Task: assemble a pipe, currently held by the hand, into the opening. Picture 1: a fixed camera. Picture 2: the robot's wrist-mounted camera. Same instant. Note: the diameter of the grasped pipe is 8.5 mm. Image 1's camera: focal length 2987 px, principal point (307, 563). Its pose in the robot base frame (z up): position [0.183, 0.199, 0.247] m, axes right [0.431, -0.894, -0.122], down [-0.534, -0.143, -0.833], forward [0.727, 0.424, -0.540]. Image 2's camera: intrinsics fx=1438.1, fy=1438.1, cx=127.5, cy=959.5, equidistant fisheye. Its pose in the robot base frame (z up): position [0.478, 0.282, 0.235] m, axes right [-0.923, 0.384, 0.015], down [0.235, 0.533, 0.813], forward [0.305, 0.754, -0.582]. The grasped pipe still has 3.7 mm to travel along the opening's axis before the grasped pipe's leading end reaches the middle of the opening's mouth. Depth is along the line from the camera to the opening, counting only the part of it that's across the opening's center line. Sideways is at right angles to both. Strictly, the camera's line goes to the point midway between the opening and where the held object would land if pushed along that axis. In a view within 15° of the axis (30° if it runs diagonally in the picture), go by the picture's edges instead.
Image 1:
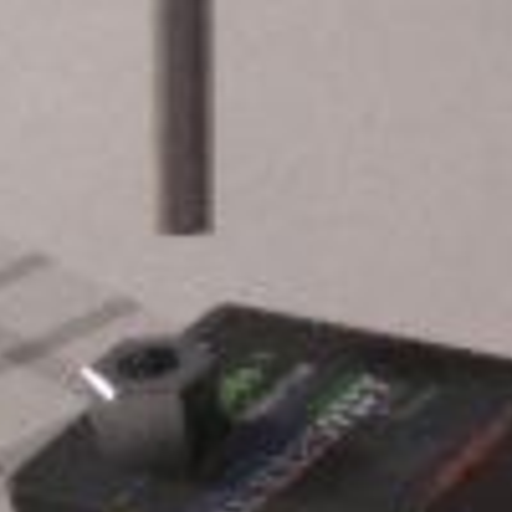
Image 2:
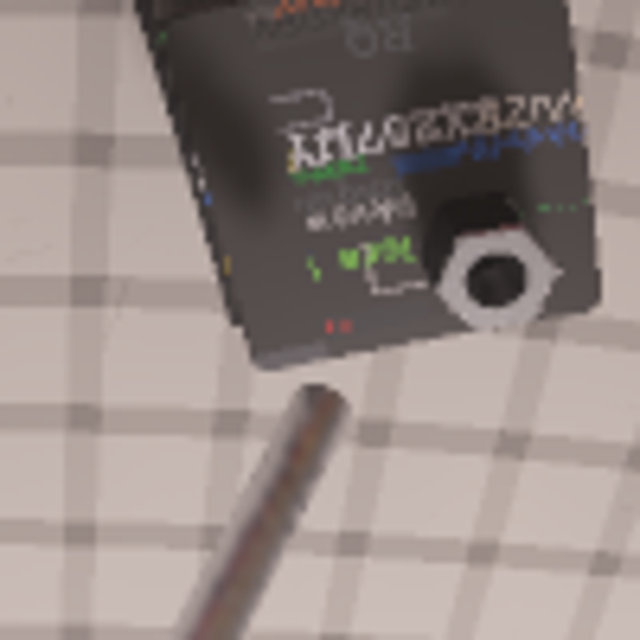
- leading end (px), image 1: (183, 232)
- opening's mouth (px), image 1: (149, 362)
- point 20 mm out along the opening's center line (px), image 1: (124, 221)
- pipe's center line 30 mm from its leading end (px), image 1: (182, 8)
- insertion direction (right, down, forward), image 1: [0.12, 0.83, 0.54]
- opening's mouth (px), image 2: (497, 280)
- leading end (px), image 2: (323, 404)
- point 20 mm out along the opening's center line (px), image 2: (532, 356)
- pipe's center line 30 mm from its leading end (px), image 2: (236, 577)
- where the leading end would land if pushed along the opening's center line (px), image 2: (320, 390)
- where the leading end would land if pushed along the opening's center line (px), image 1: (187, 257)
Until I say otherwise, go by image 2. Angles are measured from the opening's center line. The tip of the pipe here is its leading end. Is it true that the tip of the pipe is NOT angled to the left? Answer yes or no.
yes
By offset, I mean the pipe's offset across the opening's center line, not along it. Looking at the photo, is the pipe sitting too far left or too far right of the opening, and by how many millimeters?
Too far left, 27.3 mm
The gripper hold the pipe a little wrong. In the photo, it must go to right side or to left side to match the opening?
Right side
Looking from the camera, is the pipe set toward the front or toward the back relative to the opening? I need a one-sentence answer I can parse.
It is set toward the back.
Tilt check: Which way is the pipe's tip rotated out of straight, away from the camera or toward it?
The tip is rotated 10° toward the camera.
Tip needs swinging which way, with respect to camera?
Away from the camera.
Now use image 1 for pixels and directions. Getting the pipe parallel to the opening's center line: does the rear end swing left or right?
left
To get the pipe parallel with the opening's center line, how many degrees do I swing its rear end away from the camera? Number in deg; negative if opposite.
-32
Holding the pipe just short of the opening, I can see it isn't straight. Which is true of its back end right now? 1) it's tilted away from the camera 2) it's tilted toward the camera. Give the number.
1
